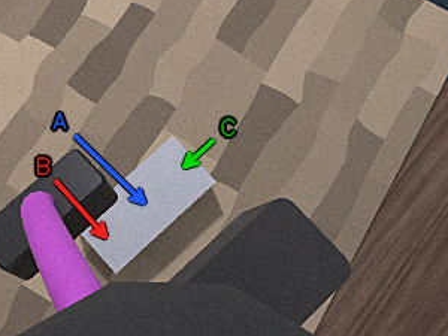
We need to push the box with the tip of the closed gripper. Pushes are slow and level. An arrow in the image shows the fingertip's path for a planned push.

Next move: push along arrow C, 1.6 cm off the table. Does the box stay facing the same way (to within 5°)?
Yes
